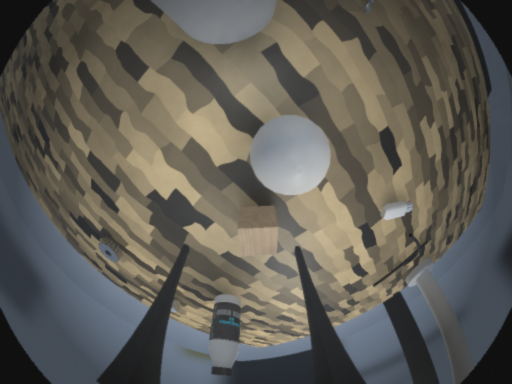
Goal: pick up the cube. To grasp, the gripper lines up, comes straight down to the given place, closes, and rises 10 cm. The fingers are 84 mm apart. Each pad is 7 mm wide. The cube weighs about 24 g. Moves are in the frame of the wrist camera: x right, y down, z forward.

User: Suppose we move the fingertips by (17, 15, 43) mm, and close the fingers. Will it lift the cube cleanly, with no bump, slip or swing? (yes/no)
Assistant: no

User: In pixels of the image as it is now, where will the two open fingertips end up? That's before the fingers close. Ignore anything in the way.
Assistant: (220, 249) and (301, 248)

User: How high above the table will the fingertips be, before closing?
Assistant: 23 mm

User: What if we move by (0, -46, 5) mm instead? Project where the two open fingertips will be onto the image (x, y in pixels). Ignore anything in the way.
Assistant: (189, 189) and (294, 189)

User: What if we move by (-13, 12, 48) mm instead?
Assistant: (194, 243) and (271, 245)

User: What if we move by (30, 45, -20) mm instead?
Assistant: (223, 311) and (331, 304)

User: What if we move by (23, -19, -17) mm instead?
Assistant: (209, 229) and (332, 227)

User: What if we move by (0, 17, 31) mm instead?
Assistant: (201, 253) and (287, 254)

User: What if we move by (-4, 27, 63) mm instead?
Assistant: (206, 252) and (278, 253)

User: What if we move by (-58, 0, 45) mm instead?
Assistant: (157, 230) and (229, 235)
